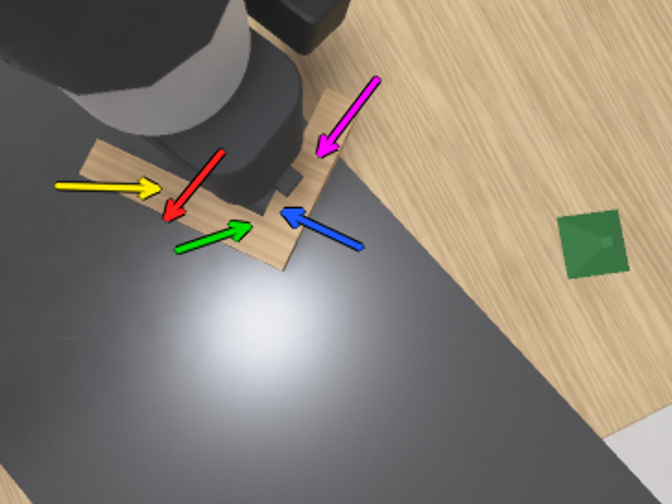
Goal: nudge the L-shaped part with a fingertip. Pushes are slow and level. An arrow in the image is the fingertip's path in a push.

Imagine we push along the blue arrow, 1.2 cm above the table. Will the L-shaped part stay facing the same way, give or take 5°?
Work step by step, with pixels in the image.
The push goes from (360, 247) to (285, 212).
In the image, it goes mostly left.
The center of mass is at (240, 190).
The push's line passes through the center of mass.
Pushing left, through the center of mass, slides it with almost no turn.
Answer: Yes
